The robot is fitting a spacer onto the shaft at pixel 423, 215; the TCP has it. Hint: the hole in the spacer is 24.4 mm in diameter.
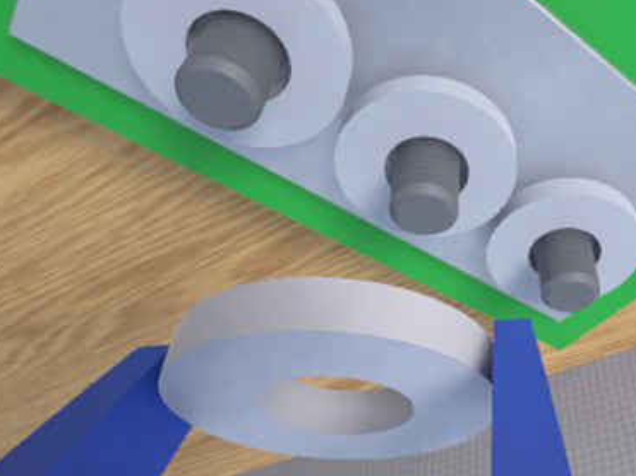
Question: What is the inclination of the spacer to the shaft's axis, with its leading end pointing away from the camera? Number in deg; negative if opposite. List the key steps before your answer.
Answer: If it were straight, the spacer would be seen about 56° from end-on
It's seen about 64° from end-on
Its back end leans 64 - 56 = 8° further from the camera, so its leading end points nearer to the camera
So: -8
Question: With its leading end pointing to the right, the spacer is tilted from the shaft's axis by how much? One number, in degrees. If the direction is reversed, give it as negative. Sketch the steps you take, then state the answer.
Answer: Leading end at (344, 361)
10 mm back along its center line: (336, 418)
If it were straight, that would be at (335, 414)
The difference has a component of 1.6 px to the right
At about 6.48 px/mm, that's 1.6 / 6.48 = 0.2 mm
Its back end leans asin(0.2 / 10) = 1° that way, so its leading end points to the left
So: -1
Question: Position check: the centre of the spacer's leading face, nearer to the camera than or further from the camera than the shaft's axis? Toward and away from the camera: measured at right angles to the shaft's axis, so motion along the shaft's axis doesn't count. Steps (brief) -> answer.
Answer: Leading end at (344, 361), shaft at (423, 215)
Gap along the axis ≈ 62.1 mm
Pushed straight on, it lands at (381, 147)
Its miss has a component of 61.6 px nearer to the camera
Scale that way ≈ 3.08 px/mm
Offset = 61.6 / 3.08 = 20.0 mm
So: Nearer
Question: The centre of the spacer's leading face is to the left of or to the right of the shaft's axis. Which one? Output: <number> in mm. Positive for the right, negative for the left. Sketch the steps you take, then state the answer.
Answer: Leading end at (344, 361), shaft at (423, 215)
Gap along the axis ≈ 62.1 mm
Pushed straight on, it lands at (381, 147)
Its miss has a component of 49.5 px to the left
Scale that way ≈ 4.01 px/mm
Offset = 49.5 / 4.01 = 12.3 mm
So: -12.3
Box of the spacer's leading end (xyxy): [175, 275, 498, 418]
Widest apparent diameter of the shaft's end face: 55 px
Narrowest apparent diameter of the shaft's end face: 41 px
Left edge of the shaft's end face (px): (395, 211)
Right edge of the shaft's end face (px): (450, 218)
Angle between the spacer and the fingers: 30°
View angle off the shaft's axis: 42°
